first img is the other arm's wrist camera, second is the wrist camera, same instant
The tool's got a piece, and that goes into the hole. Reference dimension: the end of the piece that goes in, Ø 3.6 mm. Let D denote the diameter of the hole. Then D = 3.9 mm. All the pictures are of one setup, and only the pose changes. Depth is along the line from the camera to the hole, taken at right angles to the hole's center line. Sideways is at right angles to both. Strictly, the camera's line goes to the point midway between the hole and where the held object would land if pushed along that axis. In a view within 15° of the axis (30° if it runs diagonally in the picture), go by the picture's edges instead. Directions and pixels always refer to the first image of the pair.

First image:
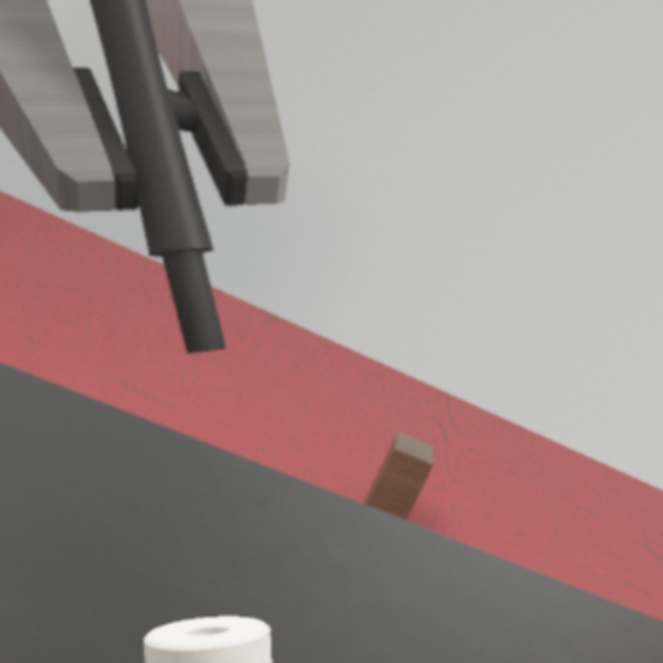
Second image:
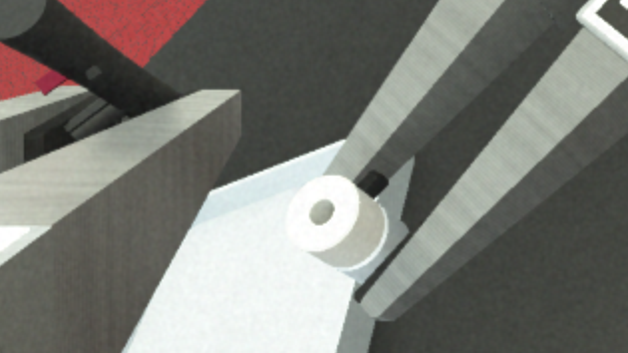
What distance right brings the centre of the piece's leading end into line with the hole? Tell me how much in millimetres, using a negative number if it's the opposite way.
-1.2

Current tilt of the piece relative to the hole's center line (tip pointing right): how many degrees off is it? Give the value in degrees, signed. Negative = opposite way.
10

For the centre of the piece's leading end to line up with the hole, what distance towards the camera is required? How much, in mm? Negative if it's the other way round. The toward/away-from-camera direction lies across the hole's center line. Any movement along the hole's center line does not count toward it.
0.2
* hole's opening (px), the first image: (208, 630)
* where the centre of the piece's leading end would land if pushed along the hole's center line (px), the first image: (221, 628)

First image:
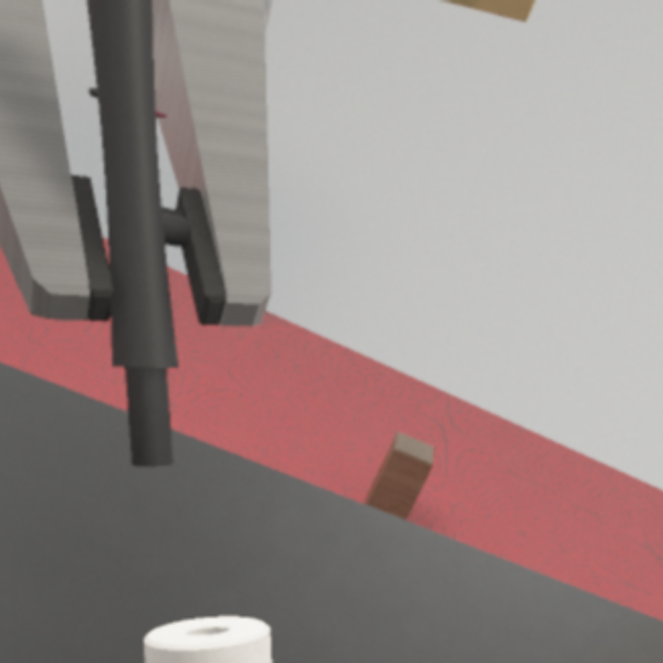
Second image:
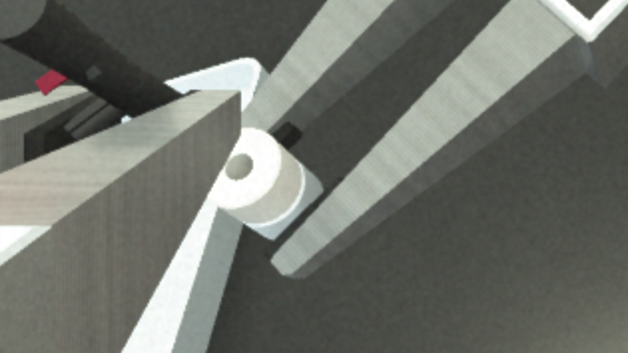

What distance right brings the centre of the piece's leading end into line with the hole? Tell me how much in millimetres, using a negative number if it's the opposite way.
3.9

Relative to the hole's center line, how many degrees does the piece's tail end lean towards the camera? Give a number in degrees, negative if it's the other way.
-2

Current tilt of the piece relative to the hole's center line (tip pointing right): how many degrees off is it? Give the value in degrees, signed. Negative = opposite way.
1
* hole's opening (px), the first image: (208, 630)
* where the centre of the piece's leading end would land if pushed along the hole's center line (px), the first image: (163, 631)

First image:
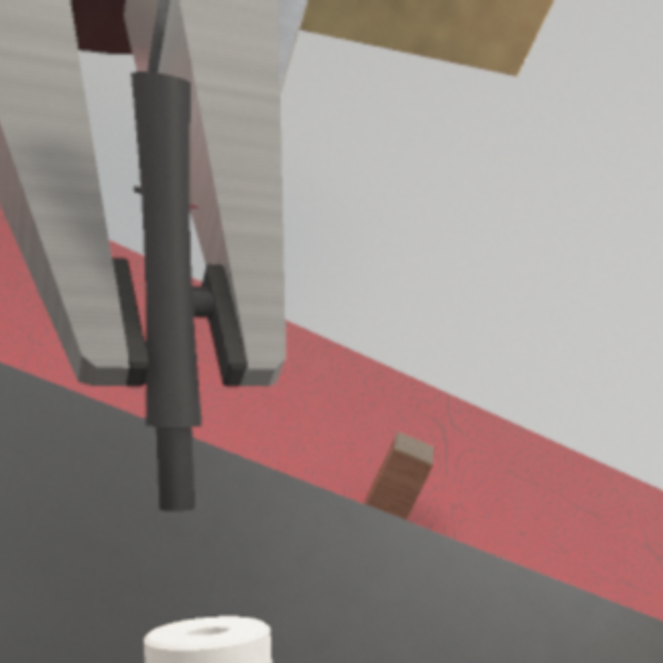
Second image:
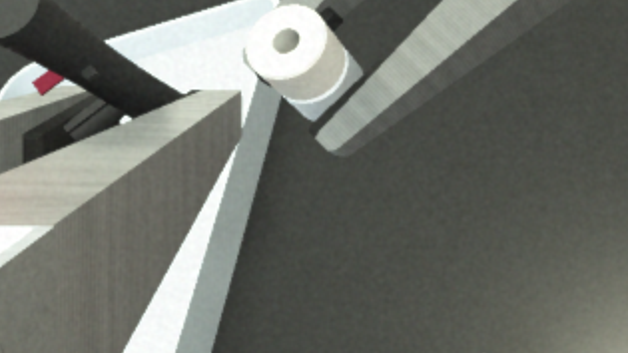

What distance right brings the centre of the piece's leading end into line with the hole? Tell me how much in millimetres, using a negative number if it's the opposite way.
2.2

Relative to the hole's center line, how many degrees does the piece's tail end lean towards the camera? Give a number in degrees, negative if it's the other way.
0

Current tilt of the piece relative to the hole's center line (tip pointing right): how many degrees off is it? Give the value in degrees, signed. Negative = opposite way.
-1

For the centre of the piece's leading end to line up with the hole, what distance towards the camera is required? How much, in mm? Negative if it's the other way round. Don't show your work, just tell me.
17.7
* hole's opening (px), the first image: (208, 630)
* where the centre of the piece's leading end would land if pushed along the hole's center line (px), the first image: (182, 595)
